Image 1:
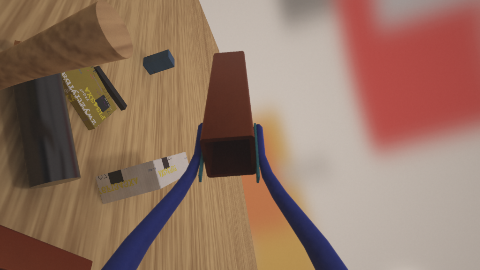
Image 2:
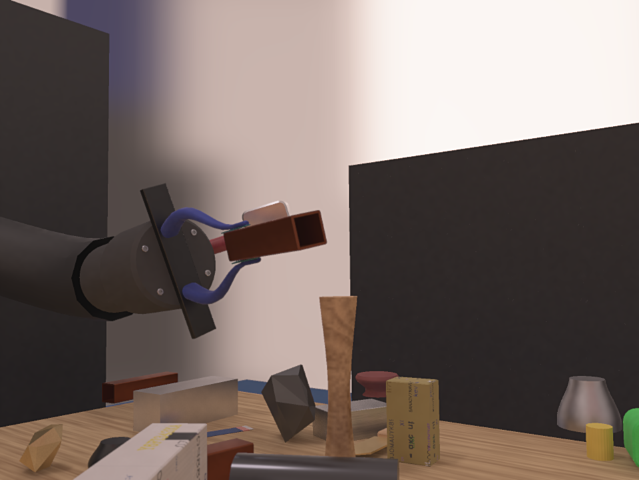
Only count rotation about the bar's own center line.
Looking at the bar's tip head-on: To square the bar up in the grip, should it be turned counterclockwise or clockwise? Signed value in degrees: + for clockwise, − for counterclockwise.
-7
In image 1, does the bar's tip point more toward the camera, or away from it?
away
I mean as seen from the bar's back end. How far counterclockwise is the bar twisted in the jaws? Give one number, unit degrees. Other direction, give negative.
7
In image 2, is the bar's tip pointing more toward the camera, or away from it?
toward
